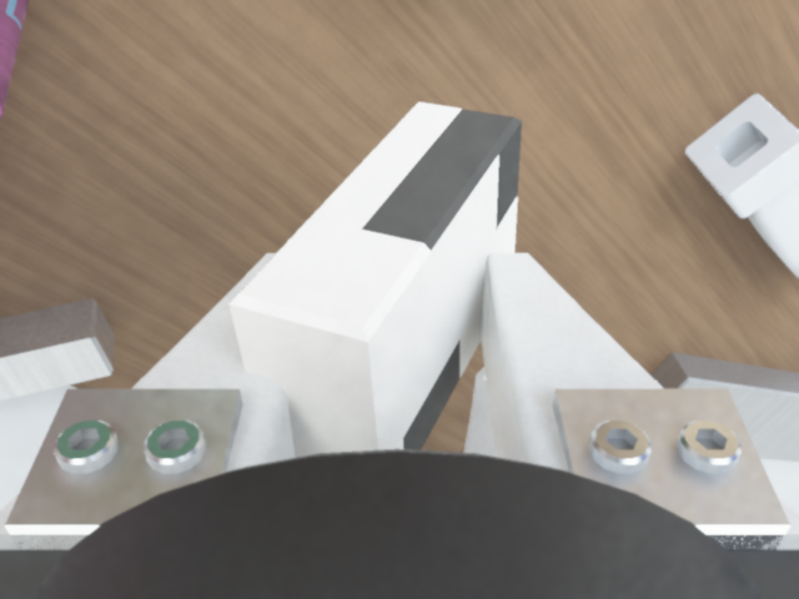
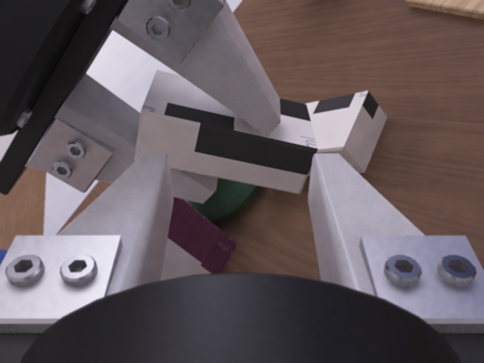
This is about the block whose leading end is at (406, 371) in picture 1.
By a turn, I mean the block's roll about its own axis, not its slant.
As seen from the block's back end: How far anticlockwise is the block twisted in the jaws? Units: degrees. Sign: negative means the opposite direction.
-24

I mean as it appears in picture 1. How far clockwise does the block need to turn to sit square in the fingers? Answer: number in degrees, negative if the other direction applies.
-24

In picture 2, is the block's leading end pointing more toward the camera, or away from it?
Toward
